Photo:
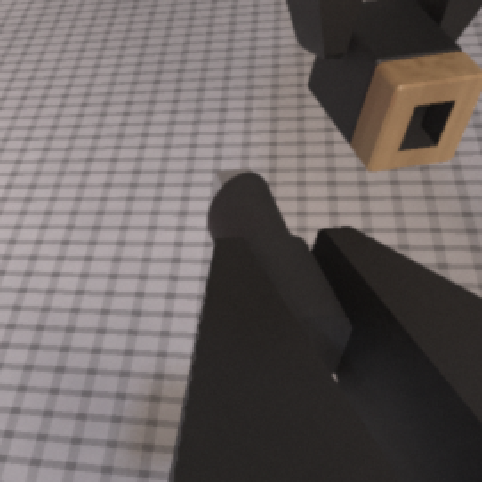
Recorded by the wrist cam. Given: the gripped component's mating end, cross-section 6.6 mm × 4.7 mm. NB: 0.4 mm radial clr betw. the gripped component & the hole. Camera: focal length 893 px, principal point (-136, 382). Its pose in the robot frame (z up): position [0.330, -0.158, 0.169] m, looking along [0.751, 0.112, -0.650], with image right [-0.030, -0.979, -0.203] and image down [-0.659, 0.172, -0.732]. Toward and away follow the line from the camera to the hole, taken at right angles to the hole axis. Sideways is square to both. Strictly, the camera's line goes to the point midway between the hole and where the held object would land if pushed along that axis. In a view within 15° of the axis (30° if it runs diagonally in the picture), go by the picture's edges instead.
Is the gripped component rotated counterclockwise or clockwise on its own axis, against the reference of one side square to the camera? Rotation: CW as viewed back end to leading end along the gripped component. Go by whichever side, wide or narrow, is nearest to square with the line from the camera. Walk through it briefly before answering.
Across its leading end, its midline runs from (211, 189) to (244, 185)
Square to the camera, that would run from (211, 194) to (244, 180)
So it's rolled about 26° clockwise
Answer: Clockwise

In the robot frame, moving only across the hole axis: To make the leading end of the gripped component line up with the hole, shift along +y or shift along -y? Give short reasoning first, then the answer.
Move right ≈ 24.5 mm, along [-0.07, -0.84, 0.53]
Move farther from the camera ≈ 11.0 mm, along [0.11, -0.54, -0.84]
y: 24.5 × -0.84 + 11.0 × -0.54 = -26.5 mm
Answer: -y

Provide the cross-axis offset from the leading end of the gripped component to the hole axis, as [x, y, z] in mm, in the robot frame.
[-0.5, -26.6, 3.8]

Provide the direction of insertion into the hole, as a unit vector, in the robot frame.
[0.99, 0.00, 0.13]

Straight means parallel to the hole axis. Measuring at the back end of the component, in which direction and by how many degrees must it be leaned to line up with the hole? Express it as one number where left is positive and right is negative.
-2°

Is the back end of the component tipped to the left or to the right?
left

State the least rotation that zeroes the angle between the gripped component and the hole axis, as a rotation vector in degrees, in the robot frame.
[0, 0, 3]

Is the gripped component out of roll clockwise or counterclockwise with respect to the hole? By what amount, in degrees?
0 deg
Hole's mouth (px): (426, 126)
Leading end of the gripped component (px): (227, 187)
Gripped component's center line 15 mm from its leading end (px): (258, 255)
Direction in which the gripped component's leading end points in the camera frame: [0.00, -0.75, 0.66]
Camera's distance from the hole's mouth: 15.1 cm
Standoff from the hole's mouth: 0.3 mm
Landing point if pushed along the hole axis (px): (227, 186)
